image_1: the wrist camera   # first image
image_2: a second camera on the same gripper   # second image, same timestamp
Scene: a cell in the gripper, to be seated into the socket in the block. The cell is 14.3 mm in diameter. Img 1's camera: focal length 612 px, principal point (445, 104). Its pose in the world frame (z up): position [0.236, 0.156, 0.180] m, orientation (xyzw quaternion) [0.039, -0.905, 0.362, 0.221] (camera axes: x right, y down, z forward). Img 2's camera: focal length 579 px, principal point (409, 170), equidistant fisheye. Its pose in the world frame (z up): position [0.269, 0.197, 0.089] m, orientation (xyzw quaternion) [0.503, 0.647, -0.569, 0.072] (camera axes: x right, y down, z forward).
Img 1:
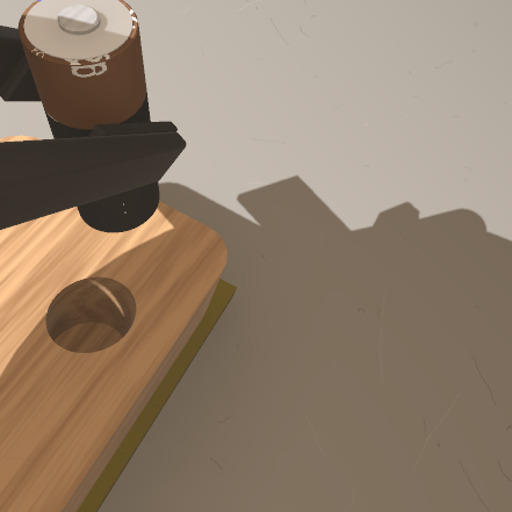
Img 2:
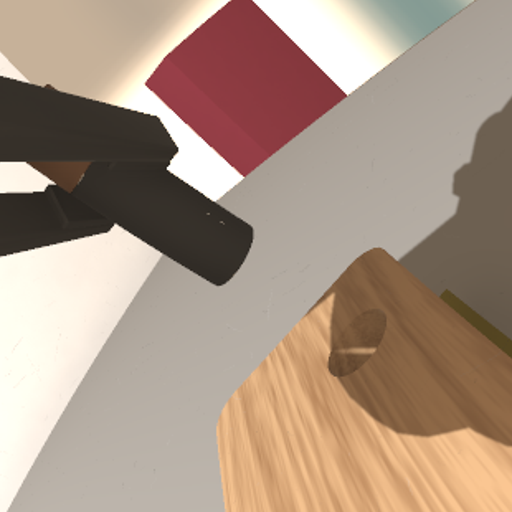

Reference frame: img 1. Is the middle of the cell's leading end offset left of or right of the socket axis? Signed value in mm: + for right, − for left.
1.9
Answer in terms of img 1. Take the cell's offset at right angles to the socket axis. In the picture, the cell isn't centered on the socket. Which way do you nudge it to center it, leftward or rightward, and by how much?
Leftward, 1.9 mm
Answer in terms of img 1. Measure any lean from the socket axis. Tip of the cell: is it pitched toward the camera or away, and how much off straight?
Away, 3.7°
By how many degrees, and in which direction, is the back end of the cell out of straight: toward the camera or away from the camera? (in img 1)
3.7°, toward the camera
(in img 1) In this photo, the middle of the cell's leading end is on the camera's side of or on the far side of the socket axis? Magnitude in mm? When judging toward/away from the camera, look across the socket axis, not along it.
10.8 mm to the far side
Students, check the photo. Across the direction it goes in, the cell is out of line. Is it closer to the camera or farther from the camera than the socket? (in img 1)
Farther
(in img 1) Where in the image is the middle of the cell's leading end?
(119, 200)
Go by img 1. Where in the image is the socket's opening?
(92, 313)
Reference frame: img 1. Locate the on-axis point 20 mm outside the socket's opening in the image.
(98, 270)
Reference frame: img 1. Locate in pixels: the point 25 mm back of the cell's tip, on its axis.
(103, 128)
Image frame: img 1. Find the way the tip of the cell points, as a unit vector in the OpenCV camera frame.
[-0.29, 0.60, 0.75]
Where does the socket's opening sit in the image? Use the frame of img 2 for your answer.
(356, 342)
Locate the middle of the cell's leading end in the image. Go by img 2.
(234, 256)
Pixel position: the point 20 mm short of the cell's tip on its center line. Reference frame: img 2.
(152, 204)
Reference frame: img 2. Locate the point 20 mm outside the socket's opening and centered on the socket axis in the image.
(282, 284)
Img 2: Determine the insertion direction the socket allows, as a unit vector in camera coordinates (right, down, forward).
[0.67, 0.66, 0.34]
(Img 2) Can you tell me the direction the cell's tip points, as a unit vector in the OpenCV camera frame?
[0.68, 0.55, 0.48]
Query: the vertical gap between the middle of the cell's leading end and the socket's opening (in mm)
28.3
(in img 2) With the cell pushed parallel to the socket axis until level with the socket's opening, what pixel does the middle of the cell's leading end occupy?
(333, 335)
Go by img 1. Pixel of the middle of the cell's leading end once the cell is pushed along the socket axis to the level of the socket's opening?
(109, 267)
